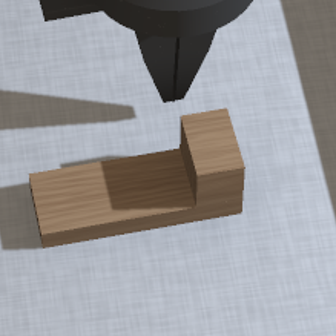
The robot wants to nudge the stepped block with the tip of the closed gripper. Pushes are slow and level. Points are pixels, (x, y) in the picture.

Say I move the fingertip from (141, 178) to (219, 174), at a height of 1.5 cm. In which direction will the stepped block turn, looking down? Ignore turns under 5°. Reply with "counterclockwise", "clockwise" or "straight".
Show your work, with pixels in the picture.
In the picture, it goes mostly right.
The center of mass is at (160, 181).
The push's line passes through the center of mass.
Pushing right, through the center of mass, slides it with almost no turn.
Answer: straight
